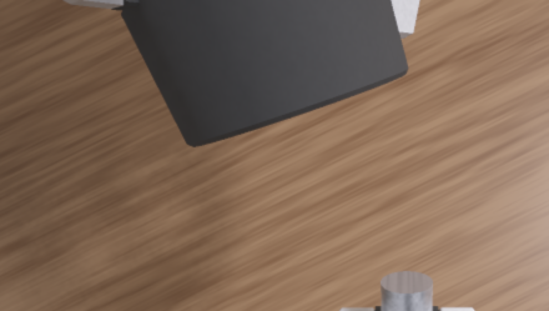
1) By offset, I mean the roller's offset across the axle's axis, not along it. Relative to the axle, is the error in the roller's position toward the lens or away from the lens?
Away from the lens
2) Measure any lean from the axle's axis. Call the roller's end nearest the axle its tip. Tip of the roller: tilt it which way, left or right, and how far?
16° to the left
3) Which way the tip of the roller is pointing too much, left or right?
It points too much to the right.
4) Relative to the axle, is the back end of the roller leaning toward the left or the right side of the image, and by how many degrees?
Toward the left side, 16 degrees
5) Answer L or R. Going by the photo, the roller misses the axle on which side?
L
